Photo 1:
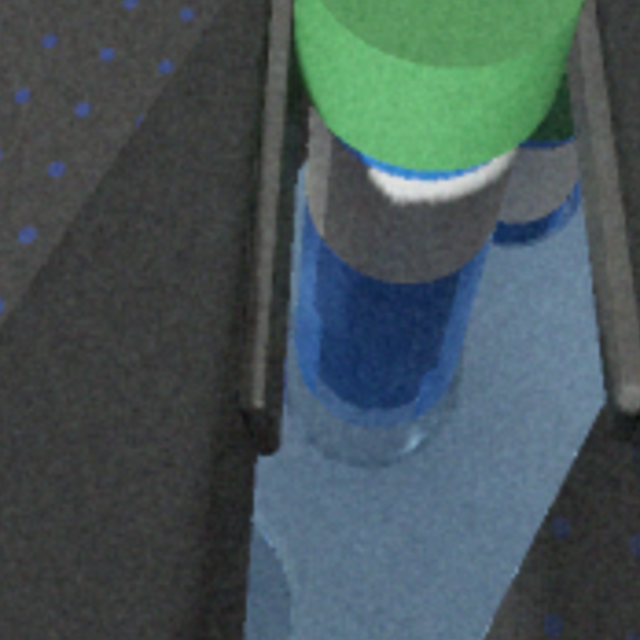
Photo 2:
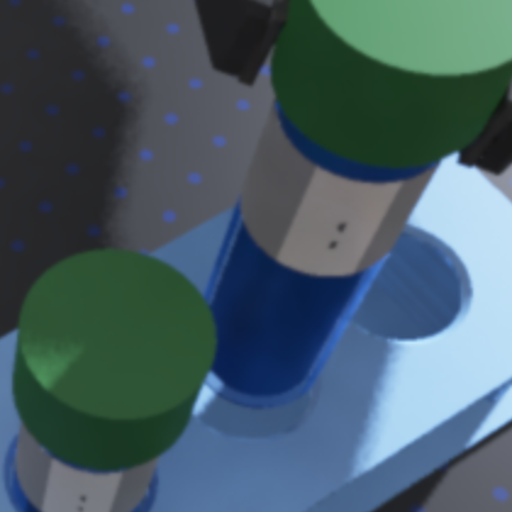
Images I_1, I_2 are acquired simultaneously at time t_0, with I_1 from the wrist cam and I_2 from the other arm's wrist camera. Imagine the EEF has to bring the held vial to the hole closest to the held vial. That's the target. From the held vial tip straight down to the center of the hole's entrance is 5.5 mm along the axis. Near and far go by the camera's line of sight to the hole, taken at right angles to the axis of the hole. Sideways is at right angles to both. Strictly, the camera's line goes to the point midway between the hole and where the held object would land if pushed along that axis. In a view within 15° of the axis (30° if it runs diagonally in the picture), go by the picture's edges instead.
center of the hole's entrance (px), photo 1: (371, 359)
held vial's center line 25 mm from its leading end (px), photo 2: (303, 243)
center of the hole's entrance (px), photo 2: (245, 374)
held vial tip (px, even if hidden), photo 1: (377, 338)
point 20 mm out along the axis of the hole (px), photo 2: (281, 293)
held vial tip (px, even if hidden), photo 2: (253, 353)
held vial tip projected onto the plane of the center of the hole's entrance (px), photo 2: (243, 373)
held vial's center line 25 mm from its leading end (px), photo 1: (398, 218)
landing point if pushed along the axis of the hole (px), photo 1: (373, 360)
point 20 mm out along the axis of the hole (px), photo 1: (387, 272)
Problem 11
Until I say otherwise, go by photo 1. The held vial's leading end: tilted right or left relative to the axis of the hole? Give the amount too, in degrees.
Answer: 0°
